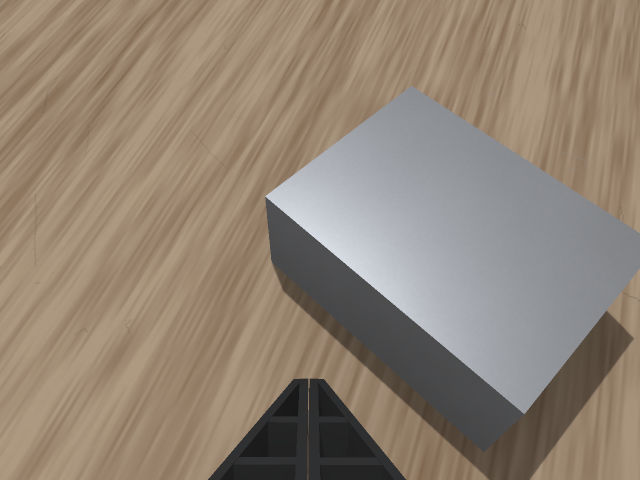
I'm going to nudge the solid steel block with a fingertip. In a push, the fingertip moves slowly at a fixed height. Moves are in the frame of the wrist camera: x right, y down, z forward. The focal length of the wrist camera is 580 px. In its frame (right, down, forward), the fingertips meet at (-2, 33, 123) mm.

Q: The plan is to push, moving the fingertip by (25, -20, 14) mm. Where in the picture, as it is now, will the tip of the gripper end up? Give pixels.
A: (417, 295)

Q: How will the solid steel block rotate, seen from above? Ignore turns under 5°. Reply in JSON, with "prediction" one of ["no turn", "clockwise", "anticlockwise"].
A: {"prediction": "no turn"}
